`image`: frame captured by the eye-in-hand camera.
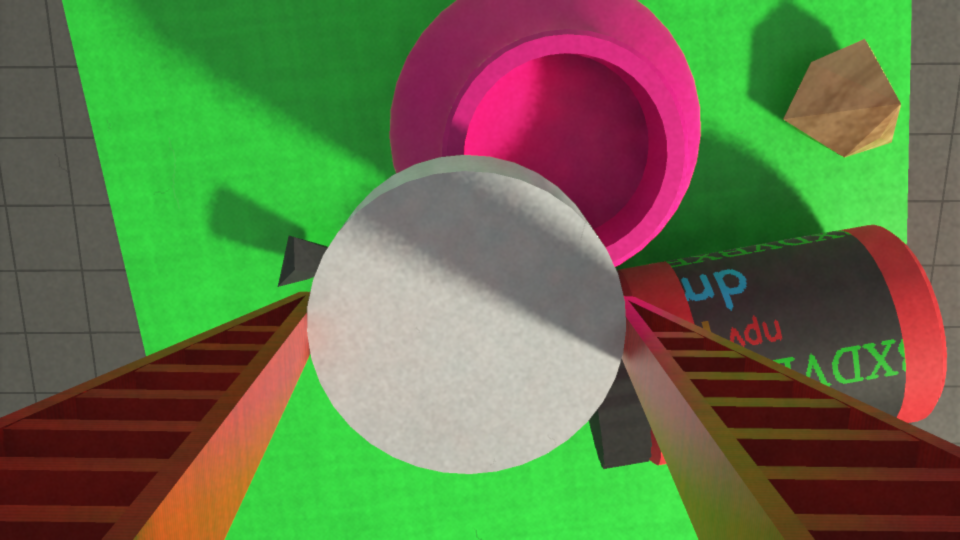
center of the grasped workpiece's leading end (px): (467, 293)
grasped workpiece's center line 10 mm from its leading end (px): (467, 311)
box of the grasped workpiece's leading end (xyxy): [329, 155, 605, 420]
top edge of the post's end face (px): (569, 34)
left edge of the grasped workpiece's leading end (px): (329, 293)
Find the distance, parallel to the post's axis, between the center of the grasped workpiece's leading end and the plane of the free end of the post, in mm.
Can't tell exactly when looking along the axis: about 2 to 17 mm. A look from the side would settle it.
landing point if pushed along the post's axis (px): (467, 283)
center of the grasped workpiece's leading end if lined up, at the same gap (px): (569, 163)
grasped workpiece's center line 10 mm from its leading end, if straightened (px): (467, 311)
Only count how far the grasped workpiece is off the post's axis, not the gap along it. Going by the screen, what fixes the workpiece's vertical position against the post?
Bring it higher
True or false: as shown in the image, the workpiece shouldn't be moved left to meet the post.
True
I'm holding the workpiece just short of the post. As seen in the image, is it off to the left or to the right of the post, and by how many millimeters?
To the left, 16.6 mm
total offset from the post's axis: 27.4 mm
